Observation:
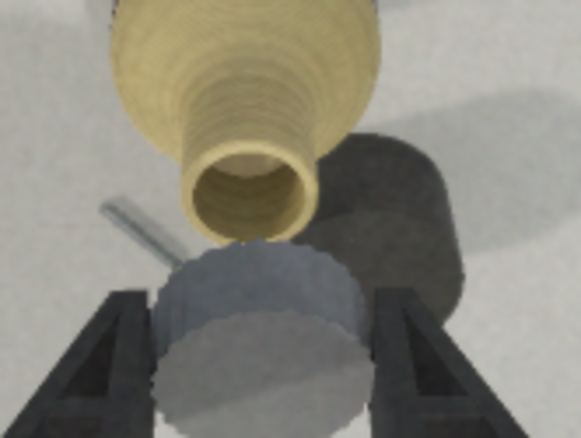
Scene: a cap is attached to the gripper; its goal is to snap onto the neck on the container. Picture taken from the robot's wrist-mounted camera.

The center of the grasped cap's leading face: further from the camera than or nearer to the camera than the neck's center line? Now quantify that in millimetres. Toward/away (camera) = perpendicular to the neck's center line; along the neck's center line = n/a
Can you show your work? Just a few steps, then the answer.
Leading end at (258, 318), neck at (249, 198)
Gap along the axis ≈ 28.0 mm
Pushed straight on, it lands at (253, 179)
Its miss has a component of 19.2 px nearer to the camera
Scale that way ≈ 5.52 px/mm
Offset = 19.2 / 5.52 = 3.5 mm
=> nearer, 3.5 mm
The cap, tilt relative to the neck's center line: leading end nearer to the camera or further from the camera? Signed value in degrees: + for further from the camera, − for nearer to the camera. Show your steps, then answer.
If it were straight, the cap would be seen about 45° from end-on
It's seen about 47° from end-on
Its back end leans 47 - 45 = 2° further from the camera, so its leading end points nearer to the camera
=> -2
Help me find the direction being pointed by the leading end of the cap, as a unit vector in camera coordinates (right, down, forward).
[-0.05, -0.77, 0.63]
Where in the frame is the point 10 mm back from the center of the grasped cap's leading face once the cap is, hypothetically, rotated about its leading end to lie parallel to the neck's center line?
(260, 377)
